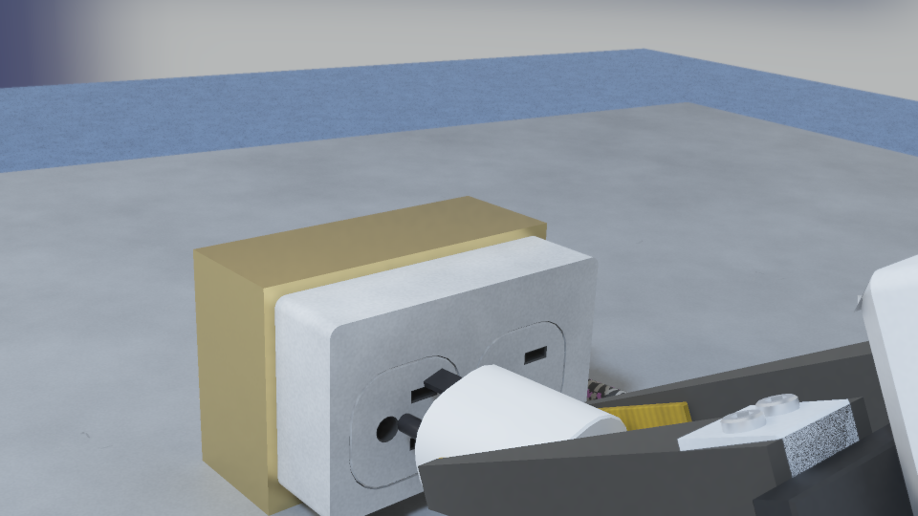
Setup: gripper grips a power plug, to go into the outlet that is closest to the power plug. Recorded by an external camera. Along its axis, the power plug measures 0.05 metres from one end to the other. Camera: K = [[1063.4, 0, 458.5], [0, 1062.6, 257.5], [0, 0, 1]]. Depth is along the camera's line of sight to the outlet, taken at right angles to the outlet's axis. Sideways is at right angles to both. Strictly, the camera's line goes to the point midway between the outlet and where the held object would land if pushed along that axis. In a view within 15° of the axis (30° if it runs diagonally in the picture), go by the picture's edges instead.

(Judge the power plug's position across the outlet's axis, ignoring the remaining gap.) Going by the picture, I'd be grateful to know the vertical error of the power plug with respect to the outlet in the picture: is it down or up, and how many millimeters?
Up, 5 mm

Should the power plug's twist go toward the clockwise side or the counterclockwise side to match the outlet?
clockwise

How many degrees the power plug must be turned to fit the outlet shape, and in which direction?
15° clockwise

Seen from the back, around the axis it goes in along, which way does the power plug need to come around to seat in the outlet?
Clockwise

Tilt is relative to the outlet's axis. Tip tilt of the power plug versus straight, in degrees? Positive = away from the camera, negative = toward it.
-2°

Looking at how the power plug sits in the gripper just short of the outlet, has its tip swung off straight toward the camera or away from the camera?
Its tip has swung 2° toward the camera.

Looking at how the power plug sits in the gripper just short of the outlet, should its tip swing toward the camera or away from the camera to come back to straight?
Its tip should swing 2° away from the camera.

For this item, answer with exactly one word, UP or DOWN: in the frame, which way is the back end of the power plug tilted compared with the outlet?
UP
